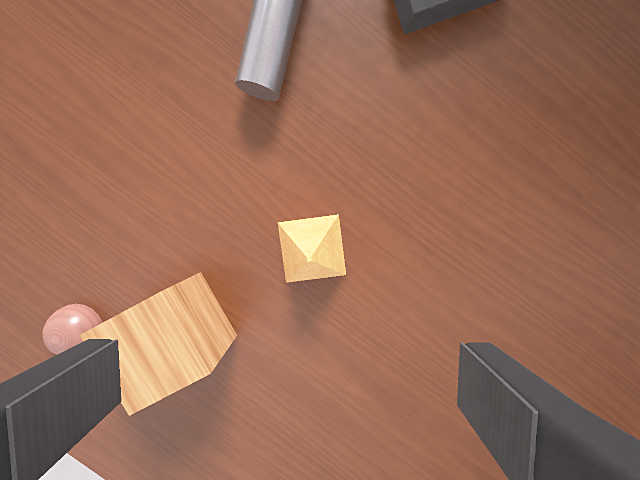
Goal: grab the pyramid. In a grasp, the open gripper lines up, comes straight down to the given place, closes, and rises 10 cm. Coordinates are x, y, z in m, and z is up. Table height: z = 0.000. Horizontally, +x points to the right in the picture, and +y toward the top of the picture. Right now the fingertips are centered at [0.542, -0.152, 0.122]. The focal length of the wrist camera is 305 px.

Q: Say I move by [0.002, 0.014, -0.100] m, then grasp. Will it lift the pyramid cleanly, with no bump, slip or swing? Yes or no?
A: Yes

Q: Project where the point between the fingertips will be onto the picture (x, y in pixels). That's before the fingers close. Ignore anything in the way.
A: [308, 266]

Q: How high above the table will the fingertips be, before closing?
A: 0.022 m
